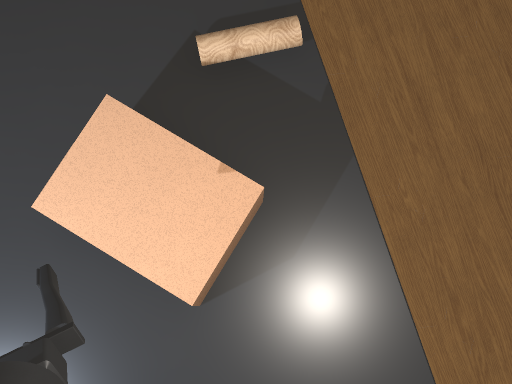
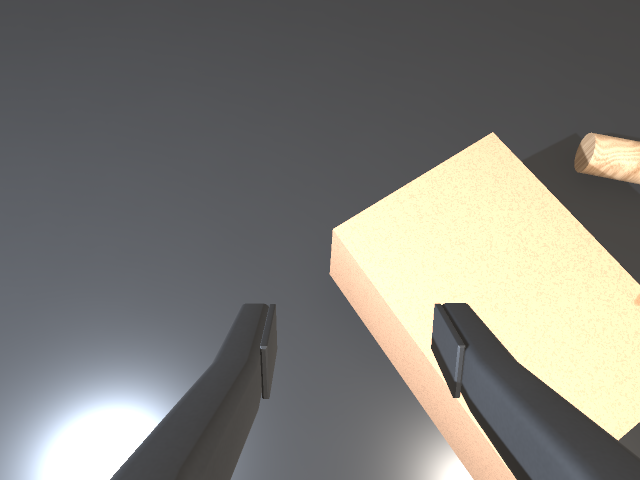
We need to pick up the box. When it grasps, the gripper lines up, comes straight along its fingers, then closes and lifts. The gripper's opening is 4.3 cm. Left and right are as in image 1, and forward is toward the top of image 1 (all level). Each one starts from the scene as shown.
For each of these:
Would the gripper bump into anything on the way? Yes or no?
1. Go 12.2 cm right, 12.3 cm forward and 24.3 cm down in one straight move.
Yes
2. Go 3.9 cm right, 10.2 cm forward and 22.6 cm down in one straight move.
Yes
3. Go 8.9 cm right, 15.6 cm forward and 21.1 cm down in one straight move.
Yes
